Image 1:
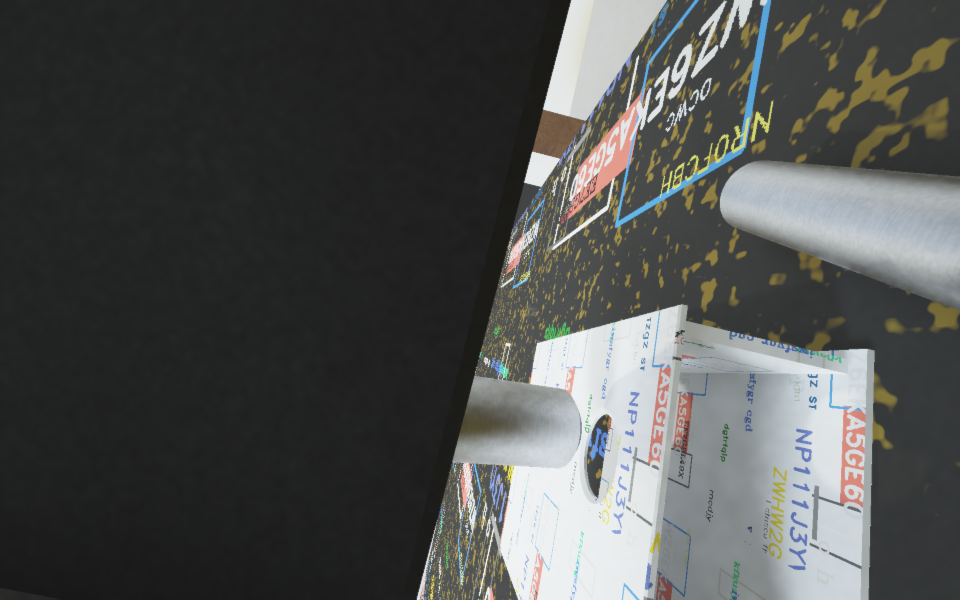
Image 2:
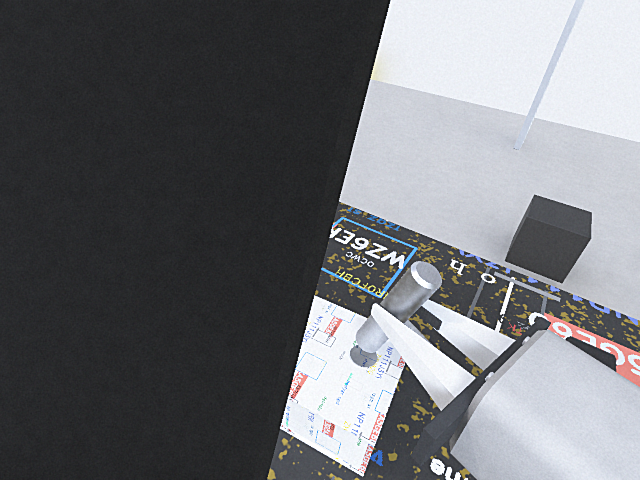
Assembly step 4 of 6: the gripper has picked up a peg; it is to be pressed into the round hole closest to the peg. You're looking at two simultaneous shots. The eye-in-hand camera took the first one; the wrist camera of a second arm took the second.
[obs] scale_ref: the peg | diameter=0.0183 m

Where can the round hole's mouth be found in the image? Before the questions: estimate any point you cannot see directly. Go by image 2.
(363,354)

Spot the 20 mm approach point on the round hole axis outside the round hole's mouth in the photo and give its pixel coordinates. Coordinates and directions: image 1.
(515,436)

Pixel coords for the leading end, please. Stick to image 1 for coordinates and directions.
(563,427)

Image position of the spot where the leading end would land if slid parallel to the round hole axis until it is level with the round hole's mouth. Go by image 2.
(364,349)

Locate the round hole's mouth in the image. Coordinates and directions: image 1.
(596,453)

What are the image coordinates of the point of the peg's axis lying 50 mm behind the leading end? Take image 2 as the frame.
(401,302)

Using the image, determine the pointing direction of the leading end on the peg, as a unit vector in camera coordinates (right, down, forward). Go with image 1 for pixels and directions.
[0.91, 0.20, 0.36]

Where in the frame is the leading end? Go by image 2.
(366,341)

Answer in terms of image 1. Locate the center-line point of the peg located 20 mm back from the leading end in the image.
(488,420)

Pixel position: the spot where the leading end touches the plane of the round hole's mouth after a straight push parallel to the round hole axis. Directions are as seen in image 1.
(597,435)

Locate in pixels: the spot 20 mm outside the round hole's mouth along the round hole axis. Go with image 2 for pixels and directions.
(369,335)

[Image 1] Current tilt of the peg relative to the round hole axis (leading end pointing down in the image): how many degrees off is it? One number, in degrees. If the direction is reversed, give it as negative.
-5.4

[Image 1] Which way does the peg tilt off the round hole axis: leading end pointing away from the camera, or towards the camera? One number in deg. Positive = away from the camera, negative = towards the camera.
16.1

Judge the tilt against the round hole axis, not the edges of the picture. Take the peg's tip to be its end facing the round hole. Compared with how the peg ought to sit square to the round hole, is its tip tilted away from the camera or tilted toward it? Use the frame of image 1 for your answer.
Away from the camera

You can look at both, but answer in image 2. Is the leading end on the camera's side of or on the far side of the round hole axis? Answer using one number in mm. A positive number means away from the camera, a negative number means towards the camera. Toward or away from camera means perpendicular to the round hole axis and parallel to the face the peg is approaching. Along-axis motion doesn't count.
4.3
